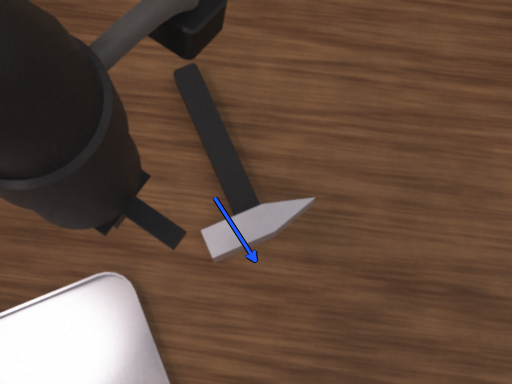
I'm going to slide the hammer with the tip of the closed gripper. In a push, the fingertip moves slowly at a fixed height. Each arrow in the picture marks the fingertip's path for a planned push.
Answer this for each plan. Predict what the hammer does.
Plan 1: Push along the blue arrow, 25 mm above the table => It slides, and turns counterclockwise by about 45° (seen from above).
